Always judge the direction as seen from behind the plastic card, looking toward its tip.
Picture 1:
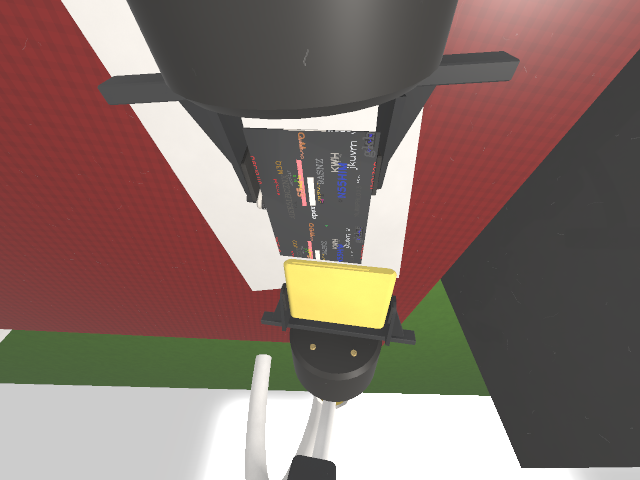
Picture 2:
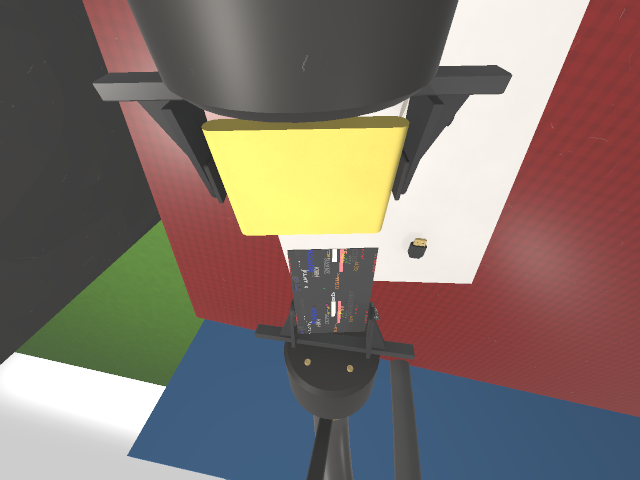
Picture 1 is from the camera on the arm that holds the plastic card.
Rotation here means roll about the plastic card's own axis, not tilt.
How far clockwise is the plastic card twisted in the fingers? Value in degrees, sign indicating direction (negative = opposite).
+10

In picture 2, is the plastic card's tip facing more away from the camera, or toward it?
toward

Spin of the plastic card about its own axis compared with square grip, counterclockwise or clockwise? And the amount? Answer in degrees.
10° clockwise
